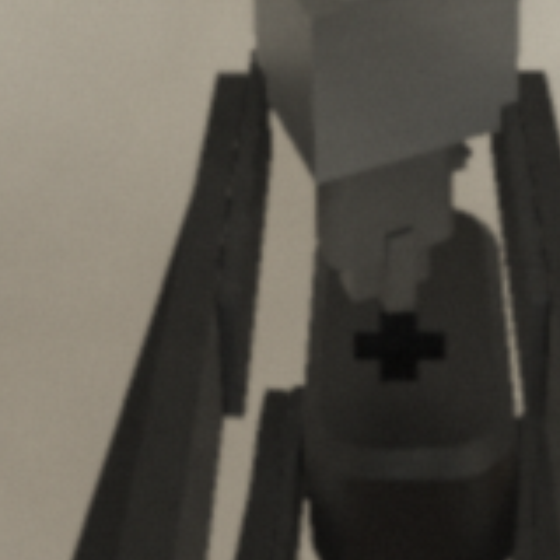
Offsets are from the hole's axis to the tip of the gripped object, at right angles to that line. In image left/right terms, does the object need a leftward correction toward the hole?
No

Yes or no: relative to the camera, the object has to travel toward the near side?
No

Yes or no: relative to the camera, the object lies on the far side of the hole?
No

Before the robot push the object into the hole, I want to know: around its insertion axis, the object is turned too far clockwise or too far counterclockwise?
Too far counterclockwise

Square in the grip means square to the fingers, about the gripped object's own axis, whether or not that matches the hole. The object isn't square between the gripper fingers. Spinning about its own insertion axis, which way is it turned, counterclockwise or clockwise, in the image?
counterclockwise
